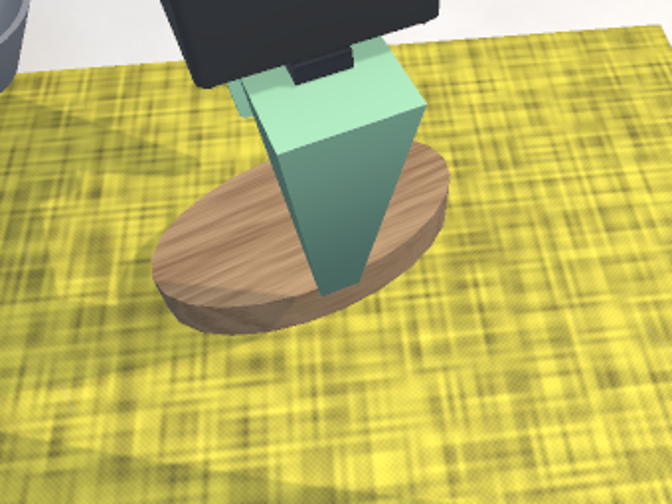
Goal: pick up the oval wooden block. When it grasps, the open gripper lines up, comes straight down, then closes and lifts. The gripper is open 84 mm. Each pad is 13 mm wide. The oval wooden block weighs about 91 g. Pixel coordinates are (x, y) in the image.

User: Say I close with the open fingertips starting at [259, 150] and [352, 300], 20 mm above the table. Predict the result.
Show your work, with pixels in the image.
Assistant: Way in: clear.
The fingers overlap it by 3 mm from their tips.
Width at the pads: 65 mm
Once gripped, the pads press on it head-on.
Weight: about 91 g
Center of mass: [309, 230], 2 mm horizontally from the middle of where it's gripped
The pads can hold that.
Answer: It's held firmly, and lifts cleanly.
